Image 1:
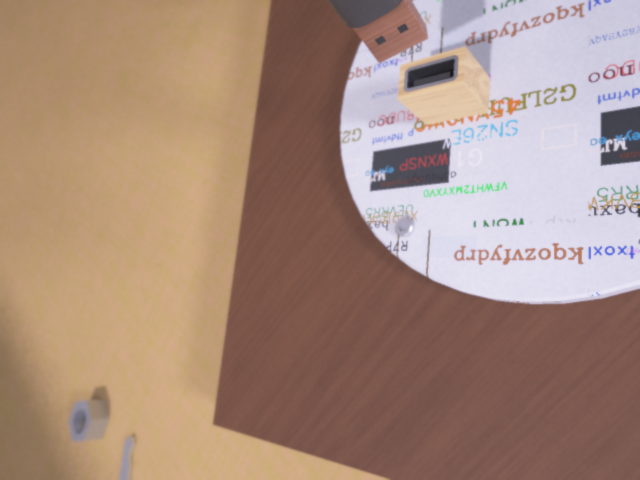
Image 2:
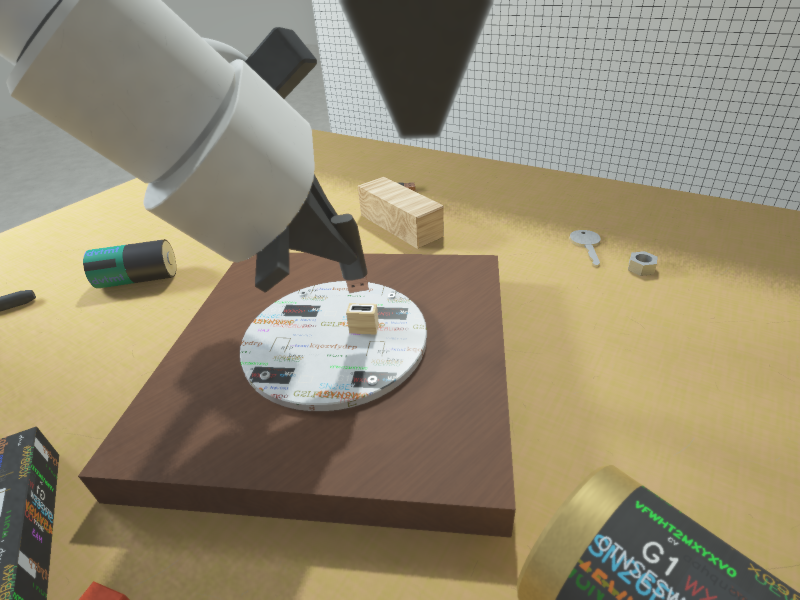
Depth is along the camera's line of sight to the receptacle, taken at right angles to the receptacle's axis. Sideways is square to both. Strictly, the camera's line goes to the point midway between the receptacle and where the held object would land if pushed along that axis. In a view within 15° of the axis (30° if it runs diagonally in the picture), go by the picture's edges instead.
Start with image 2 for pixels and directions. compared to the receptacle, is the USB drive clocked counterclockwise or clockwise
counterclockwise

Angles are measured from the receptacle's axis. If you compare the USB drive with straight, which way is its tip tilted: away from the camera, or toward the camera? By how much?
Away from the camera, 10 degrees

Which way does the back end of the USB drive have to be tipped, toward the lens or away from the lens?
Away from the lens

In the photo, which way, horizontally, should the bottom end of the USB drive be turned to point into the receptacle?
Left

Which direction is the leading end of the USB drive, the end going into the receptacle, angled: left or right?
right
